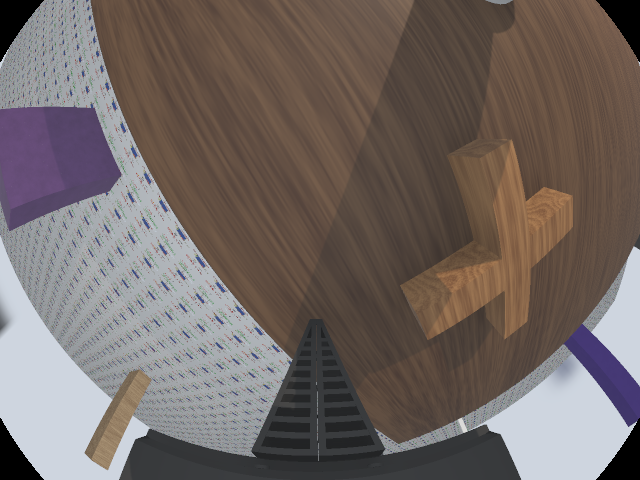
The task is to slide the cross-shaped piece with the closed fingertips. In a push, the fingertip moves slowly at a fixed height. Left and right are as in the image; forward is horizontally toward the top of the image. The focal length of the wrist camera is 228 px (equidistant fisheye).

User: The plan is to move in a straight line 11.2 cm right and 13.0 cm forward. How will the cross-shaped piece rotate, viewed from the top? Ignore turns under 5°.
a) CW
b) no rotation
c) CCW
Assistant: a

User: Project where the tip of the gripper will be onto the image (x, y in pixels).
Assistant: (513, 116)

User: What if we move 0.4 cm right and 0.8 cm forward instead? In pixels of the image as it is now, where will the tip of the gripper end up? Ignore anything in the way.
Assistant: (323, 318)

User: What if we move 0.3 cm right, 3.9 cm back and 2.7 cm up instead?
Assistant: (321, 400)
